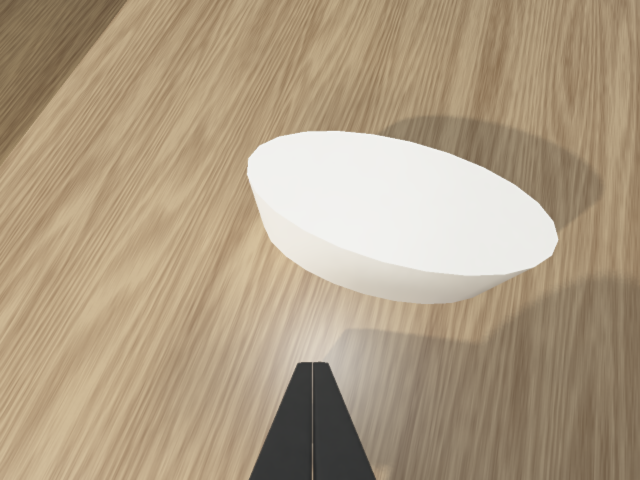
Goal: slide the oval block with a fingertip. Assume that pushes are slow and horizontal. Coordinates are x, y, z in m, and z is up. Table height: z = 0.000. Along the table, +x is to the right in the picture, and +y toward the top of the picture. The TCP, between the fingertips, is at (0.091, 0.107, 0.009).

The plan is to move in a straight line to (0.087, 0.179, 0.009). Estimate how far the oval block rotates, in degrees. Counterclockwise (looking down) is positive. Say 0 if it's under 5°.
-36
